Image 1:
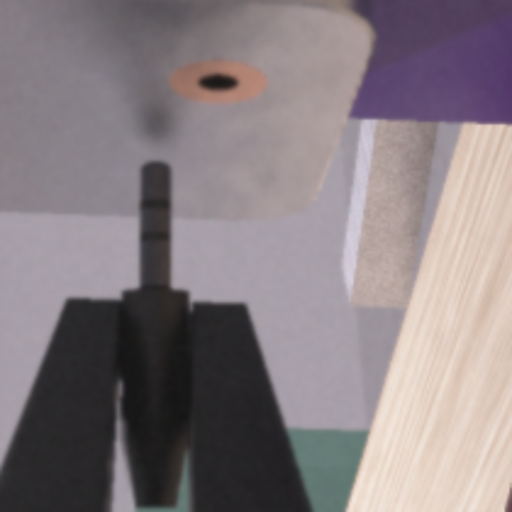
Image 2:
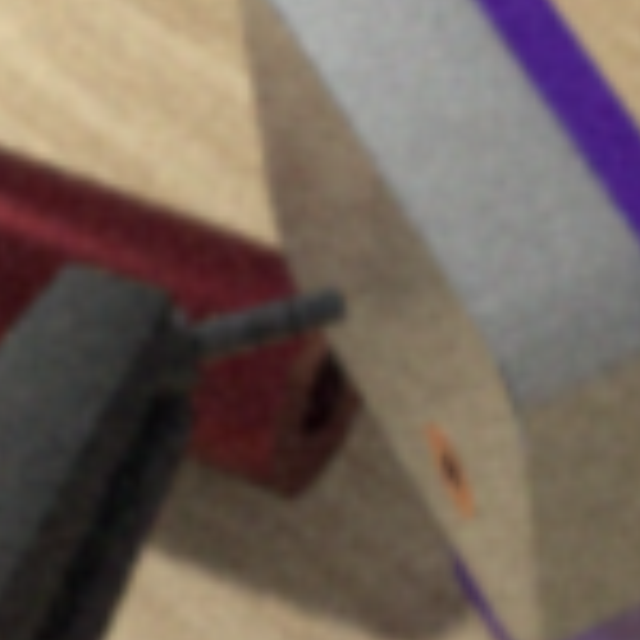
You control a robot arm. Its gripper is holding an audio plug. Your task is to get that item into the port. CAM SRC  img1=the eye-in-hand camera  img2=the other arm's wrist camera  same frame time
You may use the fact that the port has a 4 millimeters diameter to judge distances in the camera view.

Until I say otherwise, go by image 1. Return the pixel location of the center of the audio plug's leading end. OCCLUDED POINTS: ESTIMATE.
(155, 163)
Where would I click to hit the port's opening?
(218, 82)
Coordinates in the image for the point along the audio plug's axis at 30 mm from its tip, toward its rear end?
(154, 441)
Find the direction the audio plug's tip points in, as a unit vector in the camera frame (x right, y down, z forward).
[0.00, -0.99, 0.13]
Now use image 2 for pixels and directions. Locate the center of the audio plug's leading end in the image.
(344, 302)
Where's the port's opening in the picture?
(451, 471)
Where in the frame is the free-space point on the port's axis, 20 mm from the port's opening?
(244, 564)
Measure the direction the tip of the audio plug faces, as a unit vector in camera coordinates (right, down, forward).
[0.94, -0.27, 0.19]
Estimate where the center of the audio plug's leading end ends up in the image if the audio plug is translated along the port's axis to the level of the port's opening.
(360, 295)
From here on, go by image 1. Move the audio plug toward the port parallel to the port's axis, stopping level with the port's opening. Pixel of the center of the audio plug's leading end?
(156, 149)
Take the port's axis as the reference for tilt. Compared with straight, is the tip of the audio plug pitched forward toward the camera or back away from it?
The tip is pitched forward toward the camera.
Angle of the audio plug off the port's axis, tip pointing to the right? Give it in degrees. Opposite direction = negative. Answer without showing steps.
-1.3
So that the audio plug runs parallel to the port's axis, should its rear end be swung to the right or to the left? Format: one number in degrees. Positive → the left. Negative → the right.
1.3
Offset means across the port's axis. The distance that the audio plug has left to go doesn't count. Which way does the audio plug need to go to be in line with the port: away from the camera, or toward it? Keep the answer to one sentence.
It needs to go toward the camera.
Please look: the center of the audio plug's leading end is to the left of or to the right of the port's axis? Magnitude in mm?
Left, 6.2 mm
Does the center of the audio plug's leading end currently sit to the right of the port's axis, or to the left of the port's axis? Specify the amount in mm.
Left, 6.2 mm
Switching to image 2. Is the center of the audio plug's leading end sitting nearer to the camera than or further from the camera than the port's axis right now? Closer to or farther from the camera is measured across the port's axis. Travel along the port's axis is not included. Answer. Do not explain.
Further
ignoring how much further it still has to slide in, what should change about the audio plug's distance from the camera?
make it closer
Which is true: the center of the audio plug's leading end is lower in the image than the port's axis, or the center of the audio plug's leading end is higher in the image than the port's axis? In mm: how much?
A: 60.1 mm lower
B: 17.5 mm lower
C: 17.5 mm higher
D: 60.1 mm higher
C
